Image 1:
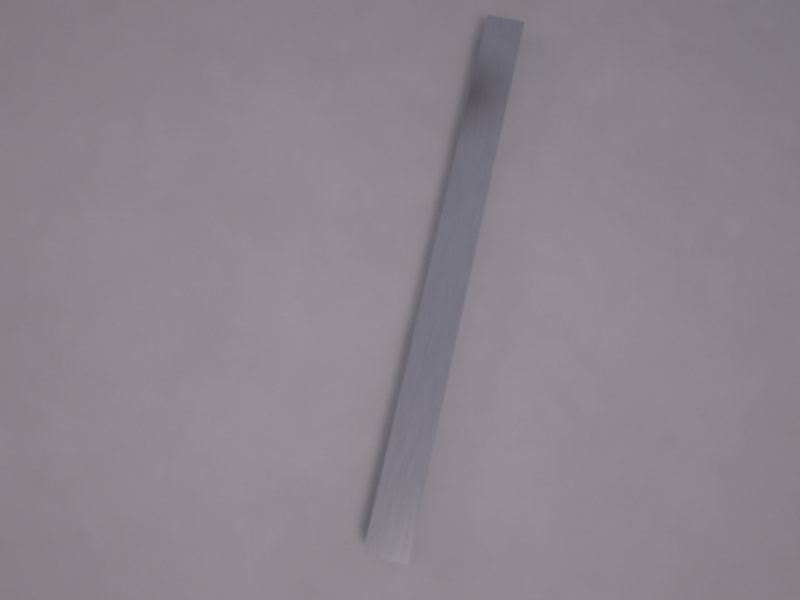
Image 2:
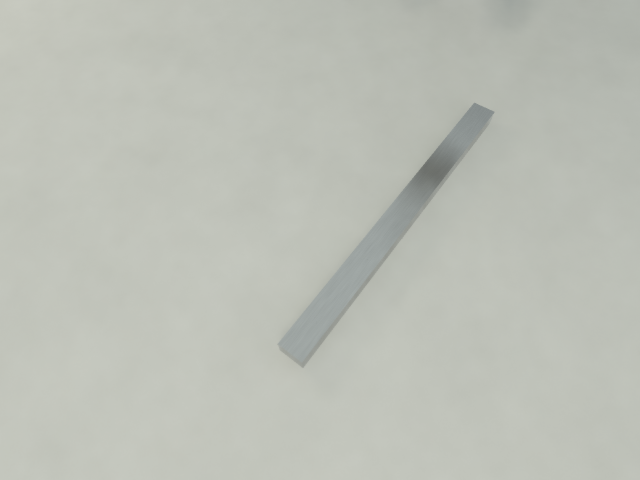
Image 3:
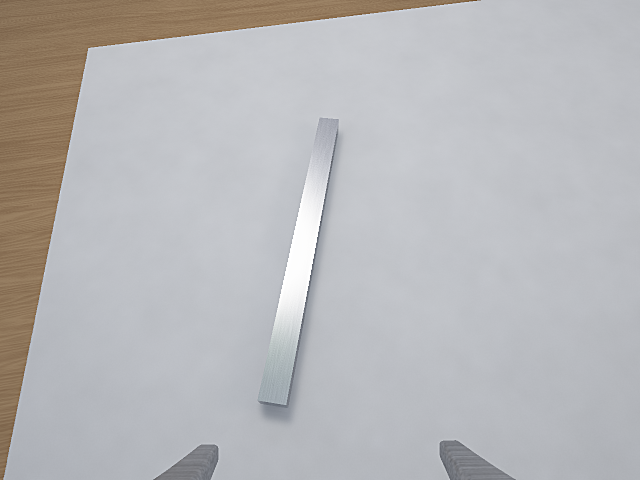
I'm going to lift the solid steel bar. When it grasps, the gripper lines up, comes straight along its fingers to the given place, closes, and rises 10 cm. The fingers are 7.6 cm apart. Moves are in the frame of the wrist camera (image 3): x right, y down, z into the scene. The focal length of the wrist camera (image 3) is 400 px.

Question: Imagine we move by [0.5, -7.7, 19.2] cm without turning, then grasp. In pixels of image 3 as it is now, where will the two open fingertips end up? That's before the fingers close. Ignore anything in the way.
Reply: [283, 235] and [375, 233]

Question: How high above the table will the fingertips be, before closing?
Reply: 1.1 cm

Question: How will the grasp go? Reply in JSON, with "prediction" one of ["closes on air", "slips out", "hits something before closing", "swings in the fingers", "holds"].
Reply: {"prediction": "holds"}
